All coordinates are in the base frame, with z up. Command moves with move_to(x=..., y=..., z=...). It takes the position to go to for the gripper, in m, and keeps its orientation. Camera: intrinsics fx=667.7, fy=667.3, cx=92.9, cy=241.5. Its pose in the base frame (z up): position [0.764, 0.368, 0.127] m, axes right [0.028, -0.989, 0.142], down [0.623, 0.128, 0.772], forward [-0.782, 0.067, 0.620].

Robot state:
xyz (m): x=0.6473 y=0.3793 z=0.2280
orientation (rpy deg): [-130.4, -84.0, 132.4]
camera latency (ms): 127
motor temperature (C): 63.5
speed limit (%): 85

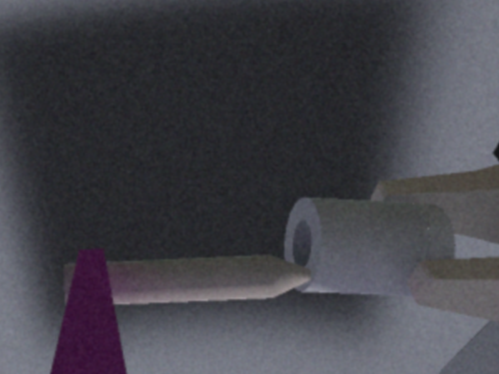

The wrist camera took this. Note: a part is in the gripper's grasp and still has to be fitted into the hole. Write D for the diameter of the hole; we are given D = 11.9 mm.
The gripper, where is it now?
x=0.6473 y=0.3793 z=0.2280

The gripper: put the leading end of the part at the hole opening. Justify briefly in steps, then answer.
Now at x=0.6473 y=0.3793 z=0.2280
Move by x=-0.0135 y=-0.0019 z=0.0025
x: 0.6473 - 0.0135 = 0.6338
y: 0.3793 - 0.0019 = 0.3774
z: 0.2280 + 0.0025 = 0.2305
So: move_to(x=0.6338, y=0.3774, z=0.2305)

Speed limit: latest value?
85%

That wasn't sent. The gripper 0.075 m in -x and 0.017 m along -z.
move_to(x=0.5723, y=0.3793, z=0.2110)
